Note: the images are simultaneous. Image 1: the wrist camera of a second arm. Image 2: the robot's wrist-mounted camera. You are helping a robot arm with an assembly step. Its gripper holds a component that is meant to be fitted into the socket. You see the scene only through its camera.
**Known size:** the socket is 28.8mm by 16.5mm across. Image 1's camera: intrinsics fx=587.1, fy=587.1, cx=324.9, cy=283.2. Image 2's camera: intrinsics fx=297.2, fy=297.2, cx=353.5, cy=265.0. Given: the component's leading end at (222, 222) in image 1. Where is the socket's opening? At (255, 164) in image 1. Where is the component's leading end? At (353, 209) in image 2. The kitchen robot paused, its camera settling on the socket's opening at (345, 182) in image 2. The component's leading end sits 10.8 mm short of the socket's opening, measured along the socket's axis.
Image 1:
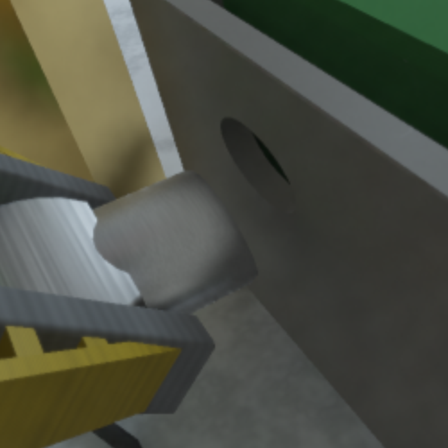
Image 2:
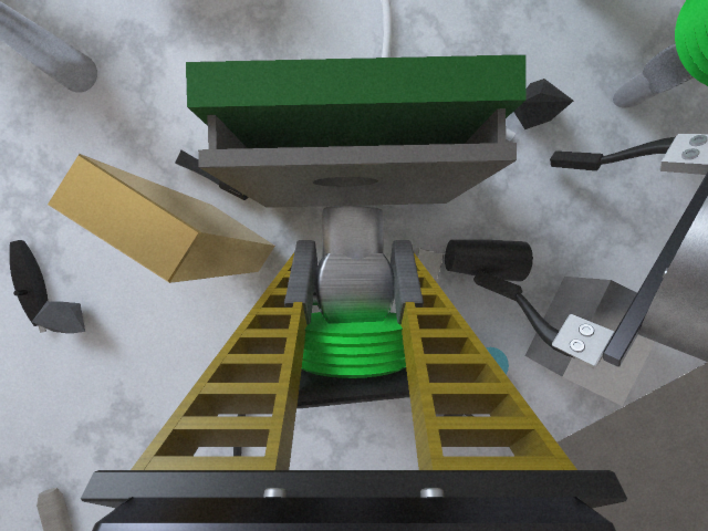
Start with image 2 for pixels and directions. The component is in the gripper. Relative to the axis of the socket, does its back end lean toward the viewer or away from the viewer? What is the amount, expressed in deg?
1° toward
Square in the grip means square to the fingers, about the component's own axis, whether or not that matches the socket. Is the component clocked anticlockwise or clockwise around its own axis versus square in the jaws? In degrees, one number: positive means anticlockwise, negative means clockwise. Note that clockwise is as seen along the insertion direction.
-12
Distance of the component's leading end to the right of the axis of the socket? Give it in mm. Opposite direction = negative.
+3.3
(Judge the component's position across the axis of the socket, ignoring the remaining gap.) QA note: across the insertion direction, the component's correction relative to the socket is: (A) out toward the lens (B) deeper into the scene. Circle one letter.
A
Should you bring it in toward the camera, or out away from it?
In toward the camera
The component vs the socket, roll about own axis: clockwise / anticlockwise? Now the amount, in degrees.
12° clockwise
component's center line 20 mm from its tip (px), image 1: (125, 268)
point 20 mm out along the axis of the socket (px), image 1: (162, 208)
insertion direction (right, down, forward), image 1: [0.82, -0.47, 0.34]
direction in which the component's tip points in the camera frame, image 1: [0.83, -0.45, 0.33]
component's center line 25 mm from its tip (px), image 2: (353, 263)
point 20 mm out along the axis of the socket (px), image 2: (346, 227)
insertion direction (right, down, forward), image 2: [-0.02, -1.00, -0.02]
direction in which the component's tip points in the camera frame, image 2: [0.00, -1.00, -0.01]
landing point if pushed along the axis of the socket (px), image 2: (352, 185)
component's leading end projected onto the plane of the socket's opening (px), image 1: (269, 199)
